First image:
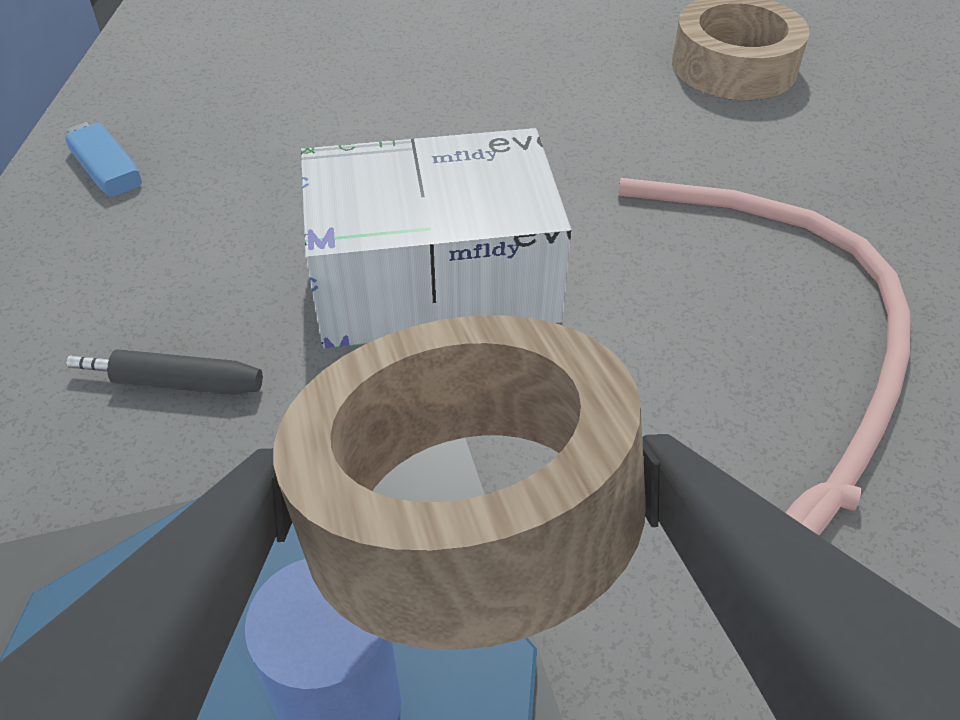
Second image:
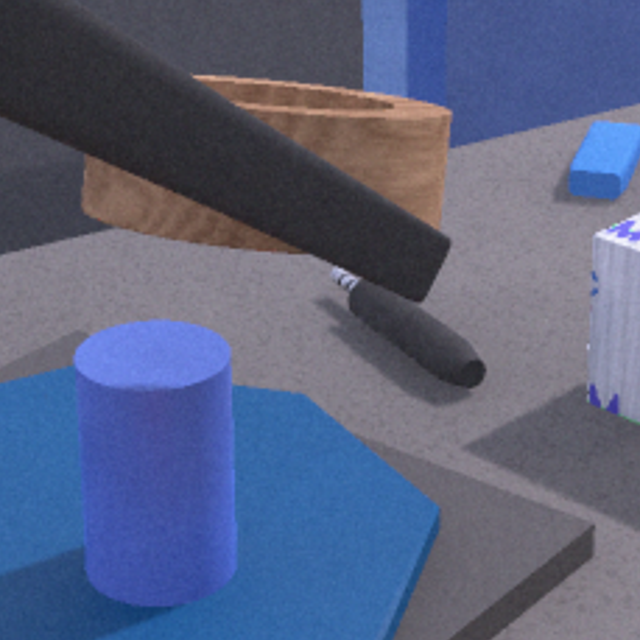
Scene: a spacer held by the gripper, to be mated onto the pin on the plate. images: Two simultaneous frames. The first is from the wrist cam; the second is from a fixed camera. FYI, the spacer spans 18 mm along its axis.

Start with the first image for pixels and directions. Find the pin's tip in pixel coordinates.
(316, 619)
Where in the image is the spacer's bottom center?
(473, 510)
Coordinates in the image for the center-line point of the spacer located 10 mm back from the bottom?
(463, 459)
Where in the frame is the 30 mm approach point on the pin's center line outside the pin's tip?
(290, 527)
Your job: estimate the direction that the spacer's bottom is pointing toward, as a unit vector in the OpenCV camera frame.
[0.14, 0.82, 0.56]
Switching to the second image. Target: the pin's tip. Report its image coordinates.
(152, 354)
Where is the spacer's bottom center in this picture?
(259, 223)
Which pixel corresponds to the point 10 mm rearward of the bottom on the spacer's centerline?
(266, 153)
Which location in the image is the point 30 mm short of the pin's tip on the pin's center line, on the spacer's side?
(145, 176)
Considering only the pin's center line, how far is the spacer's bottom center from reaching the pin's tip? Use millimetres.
31 mm
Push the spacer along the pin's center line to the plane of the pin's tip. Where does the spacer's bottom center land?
(263, 417)
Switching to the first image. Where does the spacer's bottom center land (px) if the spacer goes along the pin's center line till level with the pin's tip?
(473, 606)
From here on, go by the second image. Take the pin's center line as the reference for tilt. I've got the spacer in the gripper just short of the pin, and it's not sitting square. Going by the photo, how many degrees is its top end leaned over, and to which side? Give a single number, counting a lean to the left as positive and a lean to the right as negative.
-7°
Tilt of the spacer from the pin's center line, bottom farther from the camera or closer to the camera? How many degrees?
14° closer
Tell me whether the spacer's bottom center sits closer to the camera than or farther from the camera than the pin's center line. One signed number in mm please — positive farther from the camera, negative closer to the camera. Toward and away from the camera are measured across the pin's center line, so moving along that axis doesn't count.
-22
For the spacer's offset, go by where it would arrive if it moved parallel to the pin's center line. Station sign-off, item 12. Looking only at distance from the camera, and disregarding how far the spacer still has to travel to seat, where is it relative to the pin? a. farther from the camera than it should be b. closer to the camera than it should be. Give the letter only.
b
